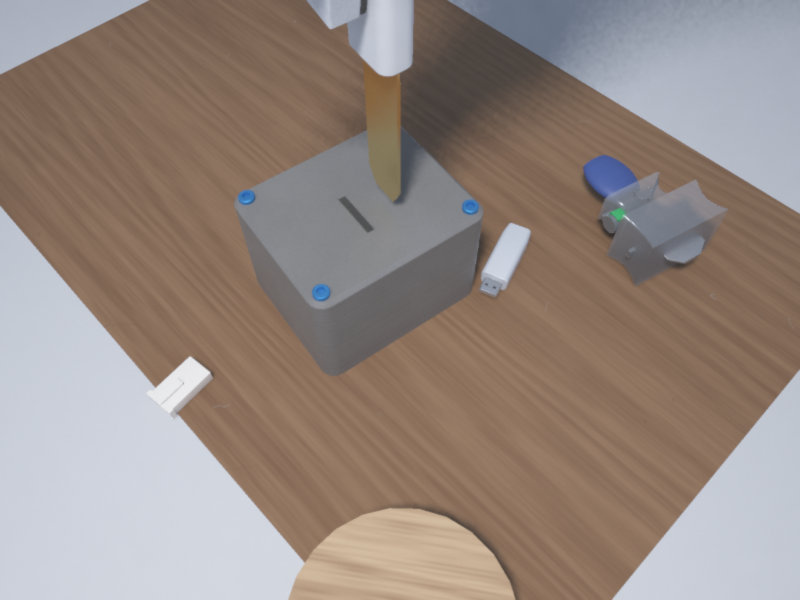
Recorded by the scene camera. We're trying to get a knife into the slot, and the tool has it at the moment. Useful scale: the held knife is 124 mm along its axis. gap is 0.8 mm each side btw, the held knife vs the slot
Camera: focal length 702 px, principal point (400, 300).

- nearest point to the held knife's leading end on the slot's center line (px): (355, 205)
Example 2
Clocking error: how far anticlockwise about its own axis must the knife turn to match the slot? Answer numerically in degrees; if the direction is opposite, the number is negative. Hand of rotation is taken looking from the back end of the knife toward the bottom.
0
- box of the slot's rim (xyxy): [338, 194, 374, 231]
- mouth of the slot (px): (356, 212)
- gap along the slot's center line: 4.4 mm
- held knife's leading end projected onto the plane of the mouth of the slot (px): (385, 199)
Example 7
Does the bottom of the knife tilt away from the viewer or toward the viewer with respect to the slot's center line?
away
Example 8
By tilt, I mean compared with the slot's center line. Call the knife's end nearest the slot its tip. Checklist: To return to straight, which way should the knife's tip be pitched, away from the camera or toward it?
The tip should be pitched 3° toward the camera.
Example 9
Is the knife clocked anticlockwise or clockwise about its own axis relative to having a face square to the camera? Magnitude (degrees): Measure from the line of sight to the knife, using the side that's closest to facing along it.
anticlockwise, 33 degrees
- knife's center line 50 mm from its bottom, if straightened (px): (381, 84)
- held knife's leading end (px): (385, 192)
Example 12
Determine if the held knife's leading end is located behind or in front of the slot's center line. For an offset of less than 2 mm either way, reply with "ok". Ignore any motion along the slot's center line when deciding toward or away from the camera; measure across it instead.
behind
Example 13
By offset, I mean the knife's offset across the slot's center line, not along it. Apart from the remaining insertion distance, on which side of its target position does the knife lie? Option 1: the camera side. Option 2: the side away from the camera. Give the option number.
2
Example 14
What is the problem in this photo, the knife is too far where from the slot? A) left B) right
B
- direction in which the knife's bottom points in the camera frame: [0.00, 0.49, 0.87]
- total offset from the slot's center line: 12.5 mm
